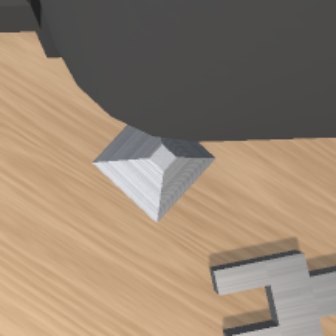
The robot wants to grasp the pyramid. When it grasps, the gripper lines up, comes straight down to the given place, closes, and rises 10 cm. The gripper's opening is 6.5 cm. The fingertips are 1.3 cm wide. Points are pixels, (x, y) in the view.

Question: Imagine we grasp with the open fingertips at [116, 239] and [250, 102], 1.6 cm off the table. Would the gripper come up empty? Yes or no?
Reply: No
